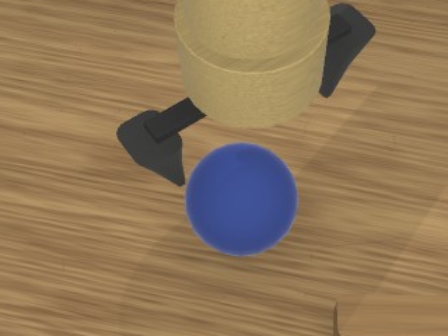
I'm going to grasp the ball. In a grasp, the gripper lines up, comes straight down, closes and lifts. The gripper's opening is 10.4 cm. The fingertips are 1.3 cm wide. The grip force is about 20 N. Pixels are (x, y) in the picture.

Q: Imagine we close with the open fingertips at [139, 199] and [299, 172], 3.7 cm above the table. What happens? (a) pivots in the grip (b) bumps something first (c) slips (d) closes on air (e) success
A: e
